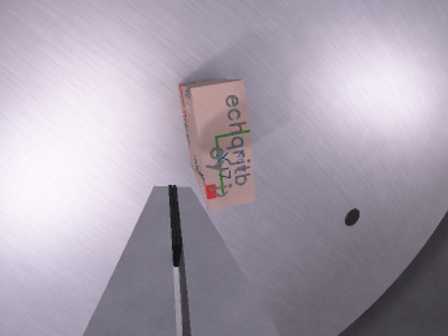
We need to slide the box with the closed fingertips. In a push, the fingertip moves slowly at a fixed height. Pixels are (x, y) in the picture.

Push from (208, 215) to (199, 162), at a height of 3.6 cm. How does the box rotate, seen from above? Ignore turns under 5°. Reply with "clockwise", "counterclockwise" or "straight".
clockwise
